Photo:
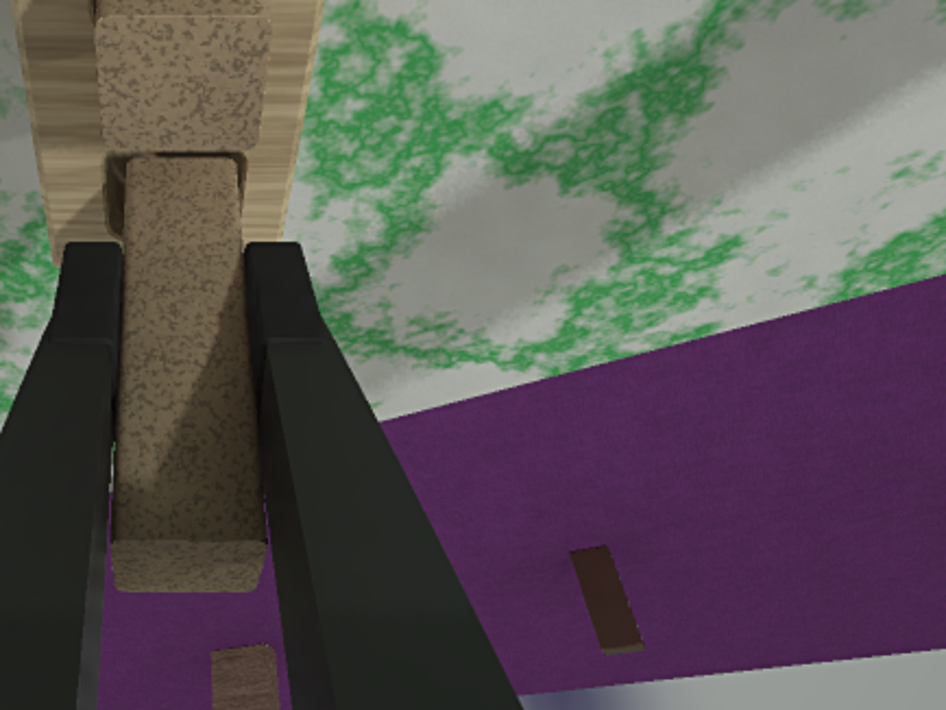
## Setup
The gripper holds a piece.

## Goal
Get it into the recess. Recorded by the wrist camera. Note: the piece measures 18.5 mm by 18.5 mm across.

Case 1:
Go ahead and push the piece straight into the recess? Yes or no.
Yes. It's lined up and straight, so guide it straight in.
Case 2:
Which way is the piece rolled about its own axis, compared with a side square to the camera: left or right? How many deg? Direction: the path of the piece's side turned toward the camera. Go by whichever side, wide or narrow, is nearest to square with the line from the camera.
right, 2°
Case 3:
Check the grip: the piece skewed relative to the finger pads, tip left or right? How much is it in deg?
0°
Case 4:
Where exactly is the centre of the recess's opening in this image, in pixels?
[173, 196]
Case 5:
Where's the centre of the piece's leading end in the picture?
[180, 196]
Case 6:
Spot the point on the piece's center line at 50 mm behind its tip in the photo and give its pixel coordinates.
[185, 460]
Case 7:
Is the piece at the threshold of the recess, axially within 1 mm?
yes
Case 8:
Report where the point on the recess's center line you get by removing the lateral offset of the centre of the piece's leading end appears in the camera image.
[173, 197]
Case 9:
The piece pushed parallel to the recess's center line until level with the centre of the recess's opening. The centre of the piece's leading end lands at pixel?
[180, 196]
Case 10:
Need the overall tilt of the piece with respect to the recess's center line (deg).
0°
